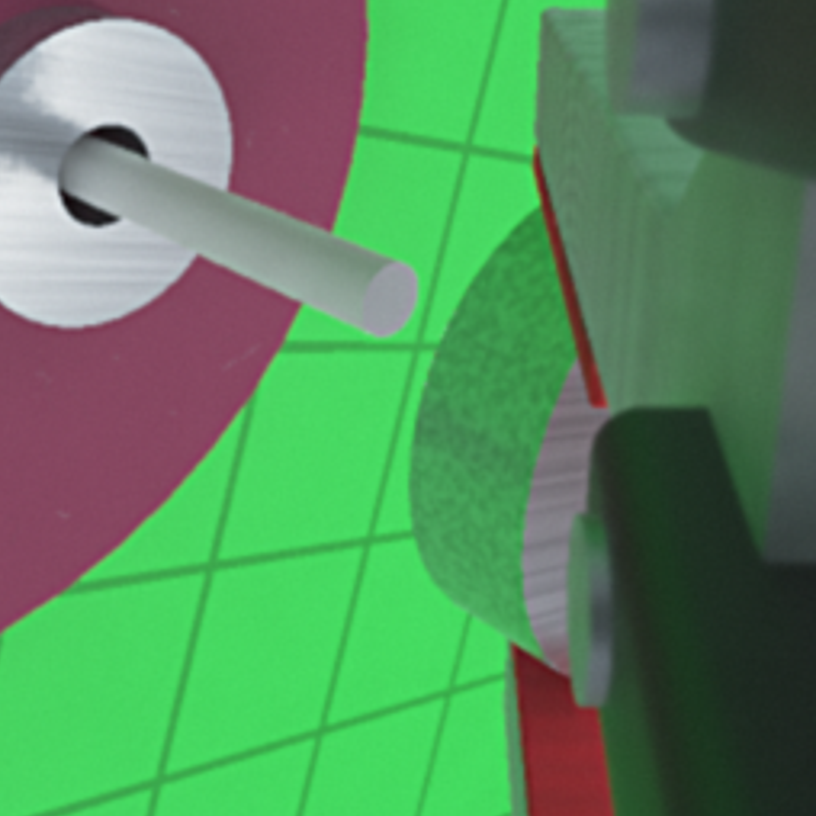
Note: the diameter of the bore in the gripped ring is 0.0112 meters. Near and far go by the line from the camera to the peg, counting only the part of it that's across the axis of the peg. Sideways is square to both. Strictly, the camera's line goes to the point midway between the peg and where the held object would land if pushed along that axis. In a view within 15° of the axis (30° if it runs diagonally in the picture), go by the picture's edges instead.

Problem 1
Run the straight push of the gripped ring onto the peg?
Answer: Yes. It's lined up and straight, so slide it straight on.
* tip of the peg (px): (390, 299)
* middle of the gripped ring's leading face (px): (569, 393)
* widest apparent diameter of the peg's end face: 78 px
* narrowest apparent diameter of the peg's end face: 51 px
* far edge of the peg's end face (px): (413, 310)
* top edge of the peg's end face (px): (406, 263)
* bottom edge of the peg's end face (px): (375, 336)
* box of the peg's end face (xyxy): [362, 262, 418, 337]
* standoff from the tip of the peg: 20.1 mm
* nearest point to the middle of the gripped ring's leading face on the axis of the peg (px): (586, 384)
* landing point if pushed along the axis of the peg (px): (374, 306)
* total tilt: 1 degree
